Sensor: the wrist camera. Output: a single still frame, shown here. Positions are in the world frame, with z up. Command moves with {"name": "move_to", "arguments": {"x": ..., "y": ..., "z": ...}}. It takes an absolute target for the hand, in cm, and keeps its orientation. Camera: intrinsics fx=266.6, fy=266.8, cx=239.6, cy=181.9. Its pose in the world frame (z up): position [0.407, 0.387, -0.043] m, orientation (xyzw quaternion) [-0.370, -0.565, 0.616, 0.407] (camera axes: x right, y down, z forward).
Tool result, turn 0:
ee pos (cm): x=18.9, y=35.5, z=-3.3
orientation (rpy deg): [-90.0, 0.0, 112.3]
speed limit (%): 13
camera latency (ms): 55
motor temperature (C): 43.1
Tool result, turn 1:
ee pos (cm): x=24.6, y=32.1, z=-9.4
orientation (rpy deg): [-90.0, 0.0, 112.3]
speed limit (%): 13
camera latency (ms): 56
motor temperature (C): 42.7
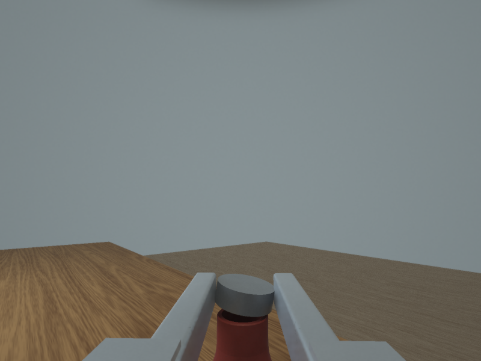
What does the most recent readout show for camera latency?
56 ms
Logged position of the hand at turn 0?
x=18.9, y=35.5, z=-3.3
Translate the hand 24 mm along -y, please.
{"name": "move_to", "arguments": {"x": 24.6, "y": 29.7, "z": -9.4}}
